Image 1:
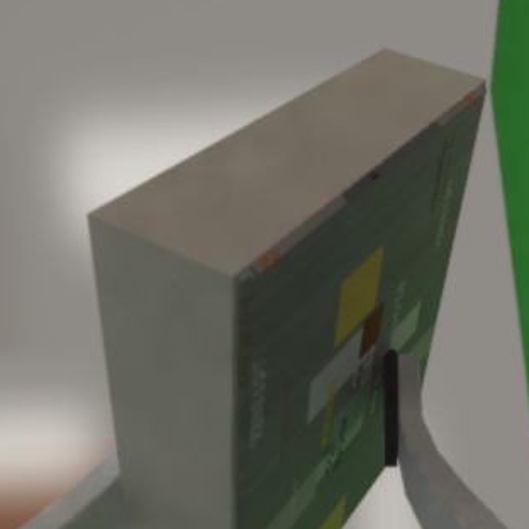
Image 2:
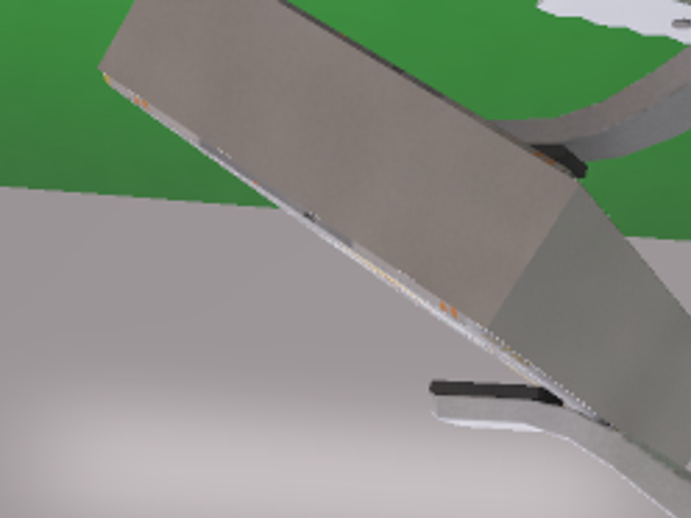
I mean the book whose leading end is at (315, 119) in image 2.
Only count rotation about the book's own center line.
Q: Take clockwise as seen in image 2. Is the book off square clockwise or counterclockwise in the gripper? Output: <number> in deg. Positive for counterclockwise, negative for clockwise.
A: -28
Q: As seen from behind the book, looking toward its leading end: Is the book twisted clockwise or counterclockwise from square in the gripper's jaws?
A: Counterclockwise
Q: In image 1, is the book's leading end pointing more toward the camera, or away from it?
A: Toward
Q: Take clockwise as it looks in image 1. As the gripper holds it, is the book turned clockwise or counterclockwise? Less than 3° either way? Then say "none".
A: Clockwise
